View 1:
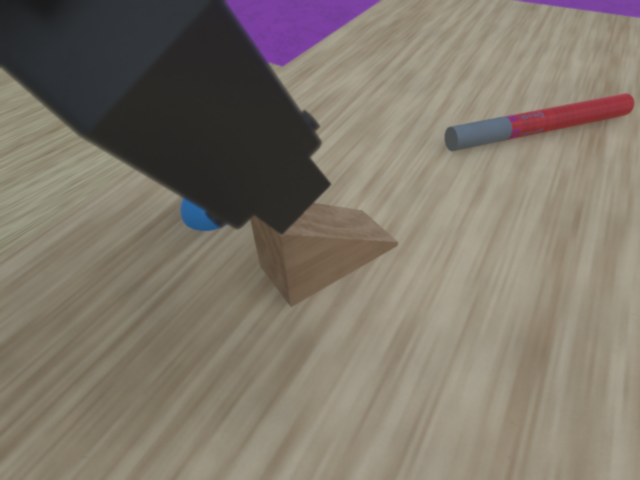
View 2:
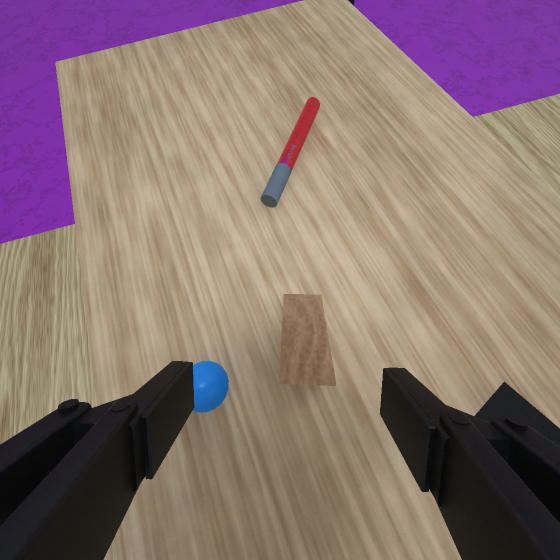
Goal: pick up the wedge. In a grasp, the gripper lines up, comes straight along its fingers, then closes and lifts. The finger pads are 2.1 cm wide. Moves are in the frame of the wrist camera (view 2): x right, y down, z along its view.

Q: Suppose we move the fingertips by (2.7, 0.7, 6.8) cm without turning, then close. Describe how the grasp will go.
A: It's held firmly, and lifts cleanly.
